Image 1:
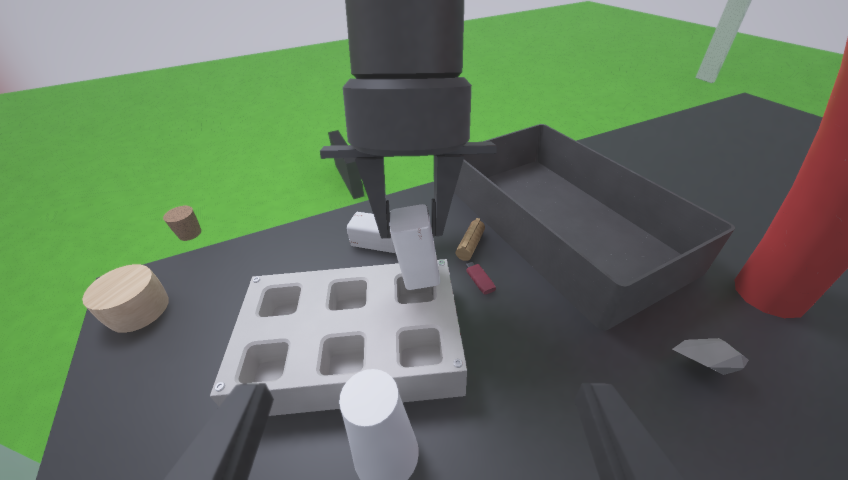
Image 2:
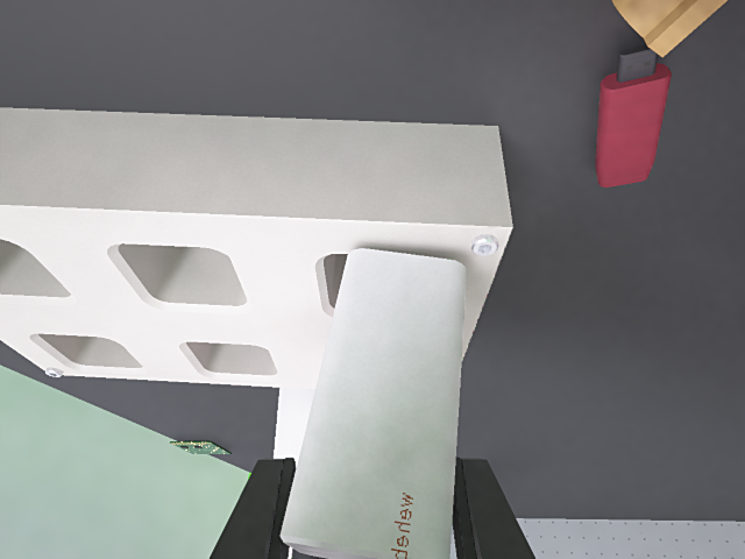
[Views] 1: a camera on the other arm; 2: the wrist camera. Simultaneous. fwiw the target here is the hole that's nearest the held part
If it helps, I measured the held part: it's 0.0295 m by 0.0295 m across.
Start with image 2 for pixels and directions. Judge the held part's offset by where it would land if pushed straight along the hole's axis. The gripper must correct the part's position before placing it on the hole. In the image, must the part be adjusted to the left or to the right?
To the left
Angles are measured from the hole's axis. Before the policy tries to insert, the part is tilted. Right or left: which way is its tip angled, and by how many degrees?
Right, 6 degrees
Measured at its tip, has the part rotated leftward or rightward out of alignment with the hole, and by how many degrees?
Rightward, 6°
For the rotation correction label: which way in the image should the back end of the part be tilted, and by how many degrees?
Right, 6°
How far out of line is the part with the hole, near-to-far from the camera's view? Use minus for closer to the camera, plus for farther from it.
-9 mm
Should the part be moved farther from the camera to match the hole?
Yes
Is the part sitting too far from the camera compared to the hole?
No
